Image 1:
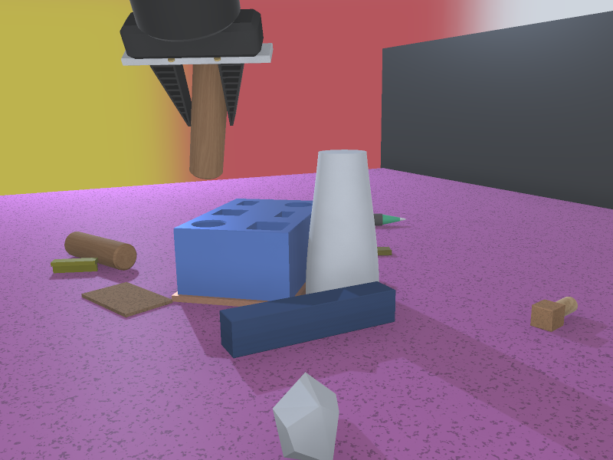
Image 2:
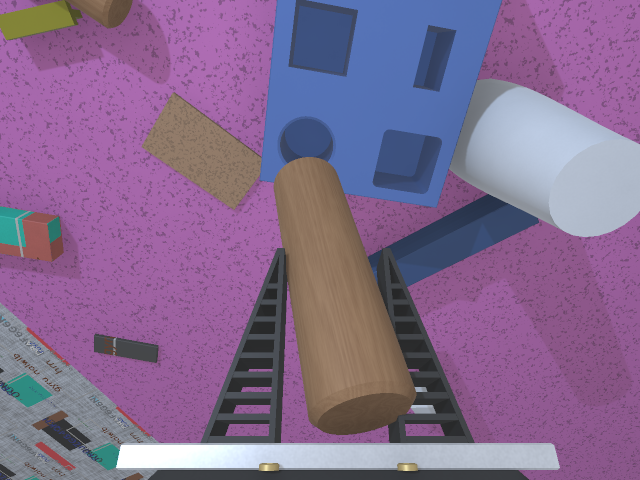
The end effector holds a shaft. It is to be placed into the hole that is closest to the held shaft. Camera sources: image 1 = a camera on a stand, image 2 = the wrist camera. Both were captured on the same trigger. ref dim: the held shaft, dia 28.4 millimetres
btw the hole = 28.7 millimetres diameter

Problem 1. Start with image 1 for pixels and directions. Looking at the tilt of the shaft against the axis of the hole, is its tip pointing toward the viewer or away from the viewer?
away
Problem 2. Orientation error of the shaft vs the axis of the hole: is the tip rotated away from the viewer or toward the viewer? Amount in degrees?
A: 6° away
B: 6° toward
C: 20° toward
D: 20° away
D
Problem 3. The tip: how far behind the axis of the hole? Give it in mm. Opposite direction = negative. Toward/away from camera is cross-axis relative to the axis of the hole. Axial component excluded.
-5.4
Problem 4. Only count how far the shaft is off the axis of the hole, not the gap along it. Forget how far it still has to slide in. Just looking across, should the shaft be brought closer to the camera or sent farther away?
farther away
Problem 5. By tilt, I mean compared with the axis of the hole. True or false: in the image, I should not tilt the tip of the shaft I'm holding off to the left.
True
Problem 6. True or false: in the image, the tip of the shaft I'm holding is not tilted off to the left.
False
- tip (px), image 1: (206, 172)
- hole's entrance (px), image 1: (209, 223)
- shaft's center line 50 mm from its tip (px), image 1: (208, 117)
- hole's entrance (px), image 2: (306, 146)
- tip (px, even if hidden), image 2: (305, 182)
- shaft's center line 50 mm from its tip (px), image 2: (327, 267)
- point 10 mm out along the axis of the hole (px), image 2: (306, 151)
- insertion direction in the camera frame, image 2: [0.00, -0.44, 0.90]
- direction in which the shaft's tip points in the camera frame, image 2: [-0.17, -0.69, 0.70]
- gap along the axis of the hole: 45.8 mm
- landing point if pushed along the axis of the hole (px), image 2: (308, 156)
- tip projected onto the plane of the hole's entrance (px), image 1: (208, 224)
